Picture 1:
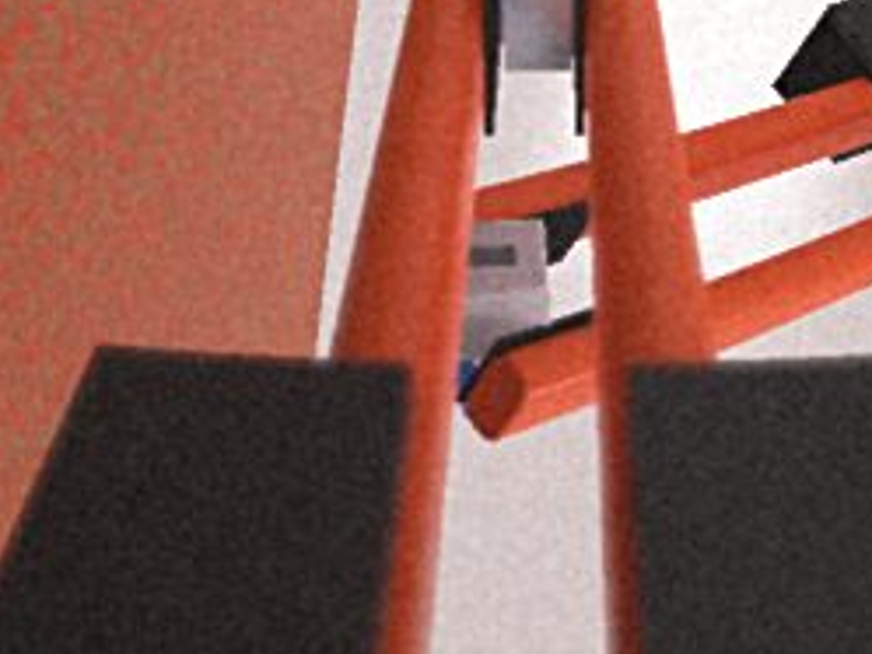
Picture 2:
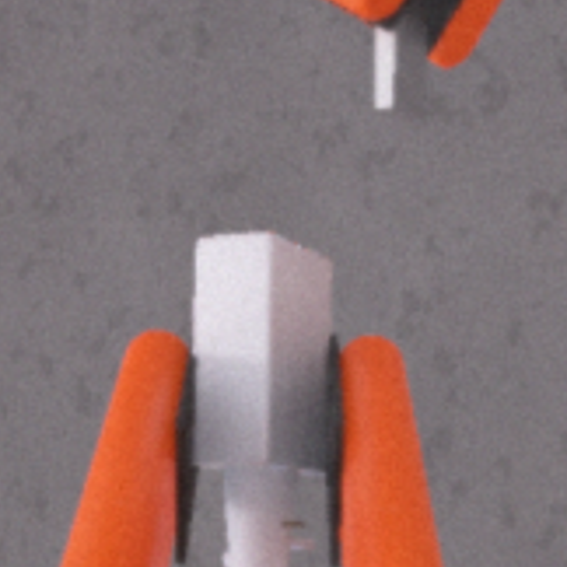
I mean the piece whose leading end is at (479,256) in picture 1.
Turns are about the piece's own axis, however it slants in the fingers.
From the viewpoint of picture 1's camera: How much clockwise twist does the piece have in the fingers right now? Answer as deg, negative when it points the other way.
28

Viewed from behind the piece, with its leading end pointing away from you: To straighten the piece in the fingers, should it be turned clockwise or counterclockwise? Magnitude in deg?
Clockwise, 28°

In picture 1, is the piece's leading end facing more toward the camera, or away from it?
Toward
